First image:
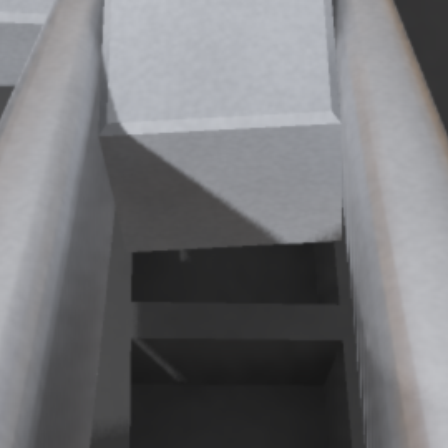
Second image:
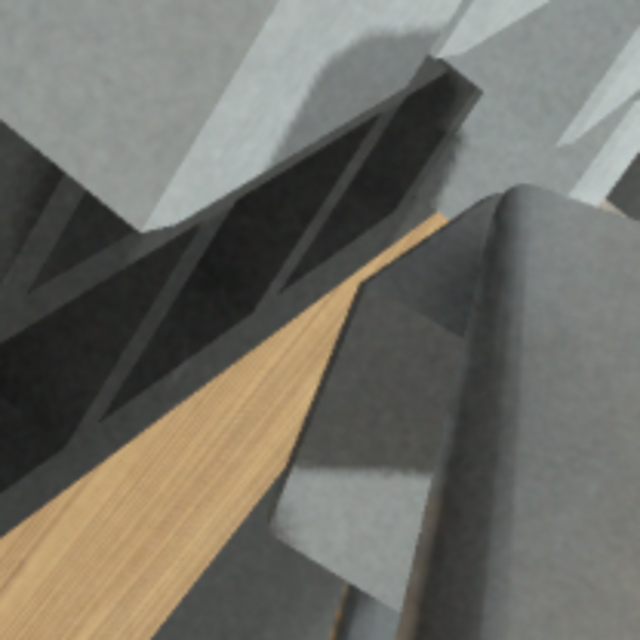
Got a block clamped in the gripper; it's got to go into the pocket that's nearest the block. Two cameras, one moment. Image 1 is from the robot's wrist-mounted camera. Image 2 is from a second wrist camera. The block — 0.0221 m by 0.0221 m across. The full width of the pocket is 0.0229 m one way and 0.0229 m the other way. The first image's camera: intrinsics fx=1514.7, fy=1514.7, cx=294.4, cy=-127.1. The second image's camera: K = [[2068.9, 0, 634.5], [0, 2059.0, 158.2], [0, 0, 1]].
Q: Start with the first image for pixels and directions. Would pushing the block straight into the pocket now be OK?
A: Not yet. Swing the block's back end 10° right and 4° away from the camera, pivoting on its leading end. Shift the block 1 mm right and 1 mm away from the camera. Then guide it straight in.
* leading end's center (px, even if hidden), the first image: (232, 155)
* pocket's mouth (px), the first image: (232, 209)
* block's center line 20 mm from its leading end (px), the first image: (220, 51)
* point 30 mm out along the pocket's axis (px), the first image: (271, 57)
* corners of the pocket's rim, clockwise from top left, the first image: (133, 120), (324, 126), (339, 304), (131, 301)
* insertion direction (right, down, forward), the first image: [-0.16, 0.66, 0.73]
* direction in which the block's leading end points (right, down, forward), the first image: [0.03, 0.65, 0.76]
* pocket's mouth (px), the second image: (245, 261)
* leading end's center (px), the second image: (377, 350)
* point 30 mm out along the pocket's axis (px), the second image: (552, 510)
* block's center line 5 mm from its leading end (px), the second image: (433, 383)
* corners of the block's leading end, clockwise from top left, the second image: (358, 283), (481, 198), (393, 406), (266, 512)
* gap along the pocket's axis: 12 mm
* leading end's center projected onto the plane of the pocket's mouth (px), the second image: (251, 248)
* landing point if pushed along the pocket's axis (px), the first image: (219, 212)
